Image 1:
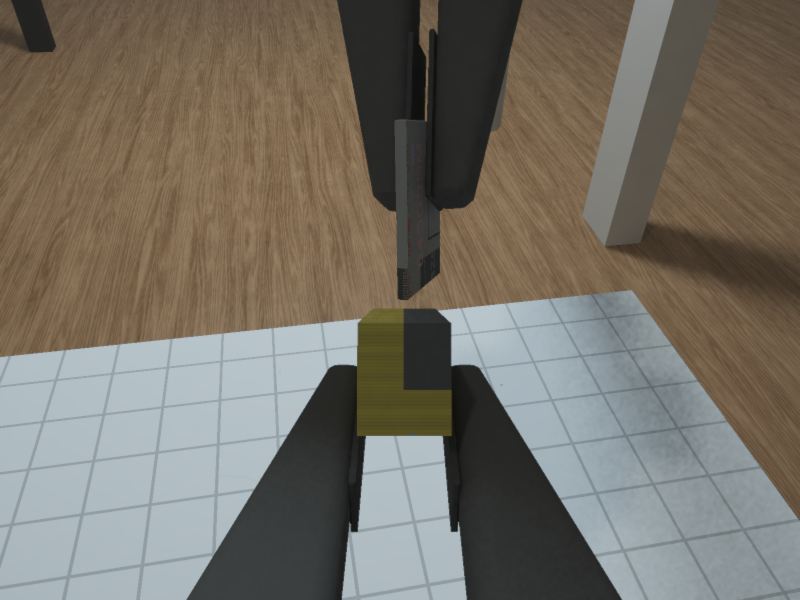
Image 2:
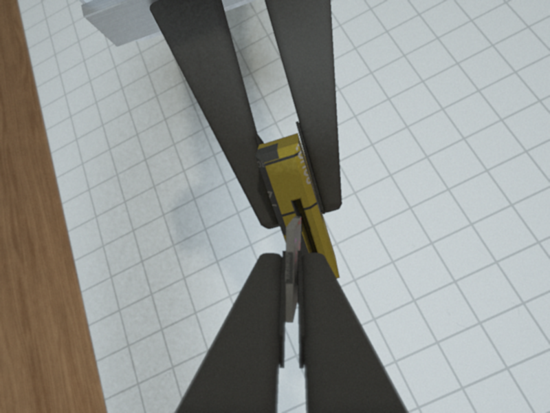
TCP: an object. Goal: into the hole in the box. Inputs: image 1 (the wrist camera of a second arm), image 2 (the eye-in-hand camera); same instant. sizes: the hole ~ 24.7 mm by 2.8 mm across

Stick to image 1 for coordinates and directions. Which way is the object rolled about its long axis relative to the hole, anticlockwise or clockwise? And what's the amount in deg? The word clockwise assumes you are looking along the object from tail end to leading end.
Clockwise, 17°
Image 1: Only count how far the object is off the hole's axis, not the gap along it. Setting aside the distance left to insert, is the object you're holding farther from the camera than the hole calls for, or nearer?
Farther
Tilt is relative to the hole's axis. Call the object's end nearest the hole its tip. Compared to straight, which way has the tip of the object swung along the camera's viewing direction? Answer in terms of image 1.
Away from the camera
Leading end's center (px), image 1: [420, 285]
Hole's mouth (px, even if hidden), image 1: [398, 312]
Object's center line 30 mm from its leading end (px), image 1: [419, 131]
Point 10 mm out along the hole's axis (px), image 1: [398, 261]
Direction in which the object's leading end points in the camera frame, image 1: [0.01, 0.96, 0.27]
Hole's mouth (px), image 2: [307, 233]
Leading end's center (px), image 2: [297, 253]
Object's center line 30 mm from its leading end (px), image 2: [290, 274]
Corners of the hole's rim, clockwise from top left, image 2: [292, 201], [300, 198], [321, 264], [313, 266]
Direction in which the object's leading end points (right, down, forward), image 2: [0.11, -0.08, 0.99]
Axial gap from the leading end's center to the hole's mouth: 5.4 mm
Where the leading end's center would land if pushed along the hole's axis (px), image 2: [297, 246]
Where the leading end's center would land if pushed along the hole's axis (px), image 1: [420, 312]
